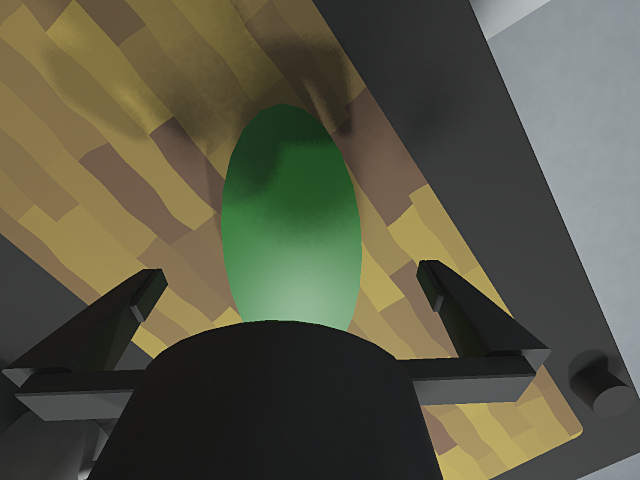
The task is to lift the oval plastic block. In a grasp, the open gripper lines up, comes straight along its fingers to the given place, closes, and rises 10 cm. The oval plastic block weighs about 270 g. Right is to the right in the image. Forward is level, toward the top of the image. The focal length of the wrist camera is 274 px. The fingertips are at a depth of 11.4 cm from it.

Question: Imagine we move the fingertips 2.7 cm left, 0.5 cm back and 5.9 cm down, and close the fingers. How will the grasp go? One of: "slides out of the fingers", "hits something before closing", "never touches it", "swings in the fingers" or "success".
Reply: hits something before closing

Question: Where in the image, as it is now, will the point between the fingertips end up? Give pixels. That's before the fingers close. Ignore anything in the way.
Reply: (256, 239)

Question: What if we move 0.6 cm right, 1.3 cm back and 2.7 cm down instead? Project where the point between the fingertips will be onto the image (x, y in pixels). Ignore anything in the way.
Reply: (307, 271)

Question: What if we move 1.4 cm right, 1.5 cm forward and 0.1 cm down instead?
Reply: (326, 235)
